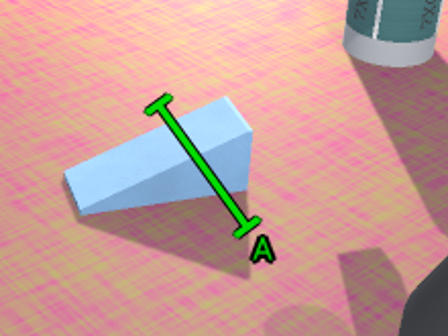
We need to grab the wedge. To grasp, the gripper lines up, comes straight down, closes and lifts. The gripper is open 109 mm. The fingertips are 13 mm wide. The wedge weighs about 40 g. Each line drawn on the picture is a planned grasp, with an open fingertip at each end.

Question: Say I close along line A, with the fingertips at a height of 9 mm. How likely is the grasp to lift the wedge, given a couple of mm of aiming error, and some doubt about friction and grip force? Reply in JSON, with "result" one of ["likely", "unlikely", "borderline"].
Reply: {"result": "likely"}
